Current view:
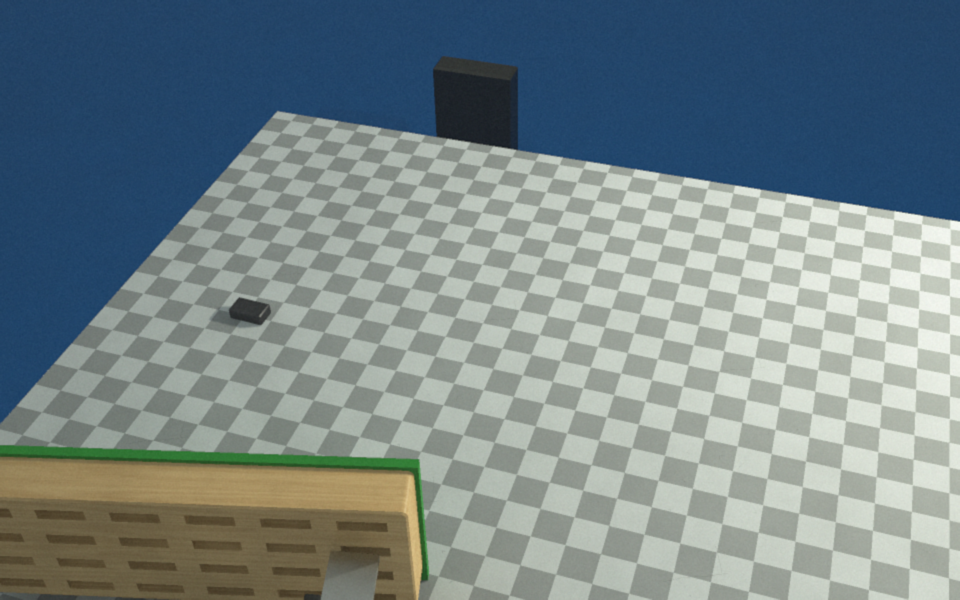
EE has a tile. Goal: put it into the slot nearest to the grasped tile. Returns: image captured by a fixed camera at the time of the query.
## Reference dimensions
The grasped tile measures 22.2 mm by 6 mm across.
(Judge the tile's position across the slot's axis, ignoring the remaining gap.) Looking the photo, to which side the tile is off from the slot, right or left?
Left
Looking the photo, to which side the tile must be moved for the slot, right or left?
Right
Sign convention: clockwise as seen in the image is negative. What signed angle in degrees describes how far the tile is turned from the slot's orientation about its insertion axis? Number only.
-5
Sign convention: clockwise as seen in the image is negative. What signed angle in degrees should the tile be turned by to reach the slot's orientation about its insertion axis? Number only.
5
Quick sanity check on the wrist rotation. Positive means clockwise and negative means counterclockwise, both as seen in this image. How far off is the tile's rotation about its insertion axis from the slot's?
5°
